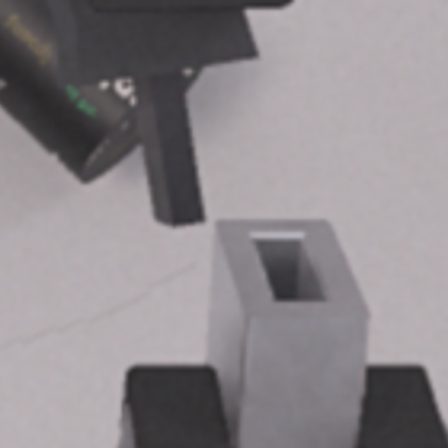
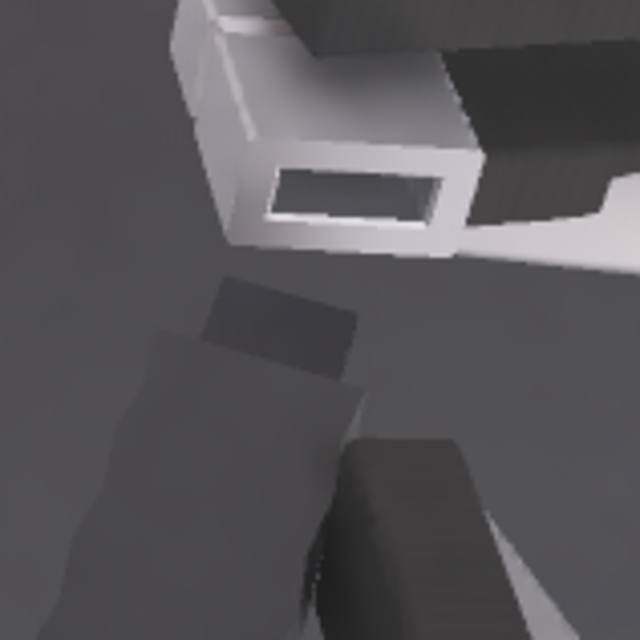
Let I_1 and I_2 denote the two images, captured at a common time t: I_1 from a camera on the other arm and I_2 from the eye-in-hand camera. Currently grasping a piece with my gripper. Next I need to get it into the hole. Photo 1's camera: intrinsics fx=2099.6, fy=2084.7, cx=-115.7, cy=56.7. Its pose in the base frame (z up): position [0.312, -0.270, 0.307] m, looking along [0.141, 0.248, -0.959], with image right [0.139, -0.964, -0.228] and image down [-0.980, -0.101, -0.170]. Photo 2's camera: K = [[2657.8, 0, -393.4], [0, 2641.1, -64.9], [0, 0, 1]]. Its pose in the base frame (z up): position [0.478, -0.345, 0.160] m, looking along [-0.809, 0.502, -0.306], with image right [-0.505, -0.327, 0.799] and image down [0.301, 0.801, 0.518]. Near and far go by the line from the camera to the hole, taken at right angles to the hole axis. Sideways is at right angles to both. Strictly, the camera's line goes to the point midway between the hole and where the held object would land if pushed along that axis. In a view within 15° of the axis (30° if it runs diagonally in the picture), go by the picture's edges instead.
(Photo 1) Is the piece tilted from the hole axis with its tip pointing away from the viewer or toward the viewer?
toward
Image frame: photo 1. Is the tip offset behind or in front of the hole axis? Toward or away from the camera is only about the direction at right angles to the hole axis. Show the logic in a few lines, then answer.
Photo 1: tip at (179, 222), hole at (289, 266)
Photo 2: tip at (288, 306), hole at (353, 198)
Let g be the gap along the axis, d the offset away from photo 1's camera, and s the offset to the right in photo 1
s ≈ -8.0 mm
In photo 1 it looks 2.4 mm out along the axis: 0.89 g + 0.46 d + 0.01 s = 2.4
In photo 2 it looks 5.3 mm out along the axis: 0.64 g - 0.47 d - 0.61 s = 5.3
Solving: g = 1.9 mm, d = 1.7 mm
=> behind
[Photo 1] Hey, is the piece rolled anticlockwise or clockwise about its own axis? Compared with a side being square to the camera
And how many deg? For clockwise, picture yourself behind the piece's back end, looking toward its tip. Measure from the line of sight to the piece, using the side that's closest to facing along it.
anticlockwise, 9°
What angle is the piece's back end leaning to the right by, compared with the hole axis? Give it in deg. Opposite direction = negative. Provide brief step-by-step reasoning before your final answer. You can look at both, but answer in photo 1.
Tip at (179, 222)
10 mm back along its center line: (157, 87)
If it were straight, that would be at (187, 96)
The difference has a component of 32.0 px to the left
At about 14.09 px/mm, that's 32.0 / 14.09 = 2.3 mm
Its back end leans asin(2.3 / 10) = 13° that way, so its tip points to the right
=> -13
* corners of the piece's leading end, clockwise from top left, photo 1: (155, 221), (185, 217), (205, 223), (173, 228)
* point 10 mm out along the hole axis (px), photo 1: (299, 139)
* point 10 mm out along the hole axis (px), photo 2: (390, 298)
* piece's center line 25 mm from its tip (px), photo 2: (187, 598)
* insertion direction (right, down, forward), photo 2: [0.01, -0.53, 0.85]
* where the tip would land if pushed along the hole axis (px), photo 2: (282, 286)
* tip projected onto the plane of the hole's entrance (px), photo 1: (178, 246)
